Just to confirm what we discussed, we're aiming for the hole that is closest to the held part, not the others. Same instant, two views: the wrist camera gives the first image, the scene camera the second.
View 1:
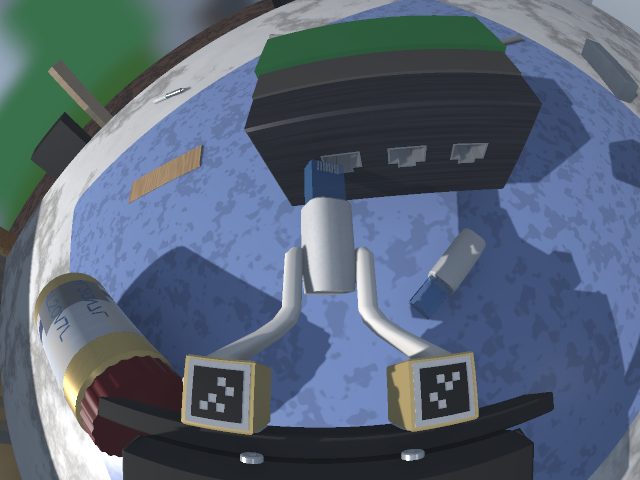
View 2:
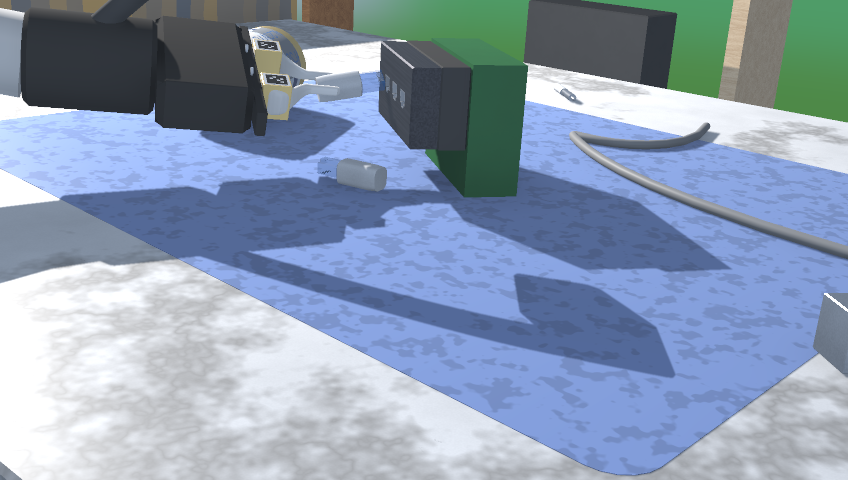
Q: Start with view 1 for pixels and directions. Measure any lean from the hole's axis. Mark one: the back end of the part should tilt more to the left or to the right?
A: left
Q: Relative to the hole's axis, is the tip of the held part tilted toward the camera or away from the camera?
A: toward
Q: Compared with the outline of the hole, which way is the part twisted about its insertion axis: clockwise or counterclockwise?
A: It's twisted clockwise.
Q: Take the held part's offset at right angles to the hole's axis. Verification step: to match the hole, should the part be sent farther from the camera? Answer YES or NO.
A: NO
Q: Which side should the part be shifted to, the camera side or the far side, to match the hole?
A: The camera side, 0.8 mm.
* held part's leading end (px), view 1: [323, 166]
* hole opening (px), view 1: [341, 161]
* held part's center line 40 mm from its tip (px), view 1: [329, 285]
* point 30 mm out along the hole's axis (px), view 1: [343, 241]
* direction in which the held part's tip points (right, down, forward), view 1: [-0.04, -0.96, 0.28]
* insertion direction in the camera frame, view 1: [0.02, -0.91, 0.42]
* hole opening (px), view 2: [387, 82]
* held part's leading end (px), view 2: [383, 79]
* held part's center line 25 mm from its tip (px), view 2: [344, 85]
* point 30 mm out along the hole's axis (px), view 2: [340, 81]
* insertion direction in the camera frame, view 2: [0.97, -0.03, 0.23]
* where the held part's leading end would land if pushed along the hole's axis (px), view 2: [385, 79]
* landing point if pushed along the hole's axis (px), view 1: [323, 163]
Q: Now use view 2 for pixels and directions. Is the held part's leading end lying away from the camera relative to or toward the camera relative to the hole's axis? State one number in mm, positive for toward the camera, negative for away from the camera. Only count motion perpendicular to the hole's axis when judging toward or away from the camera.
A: -6.1
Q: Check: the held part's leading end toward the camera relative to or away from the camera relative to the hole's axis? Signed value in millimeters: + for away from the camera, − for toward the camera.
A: 6.1
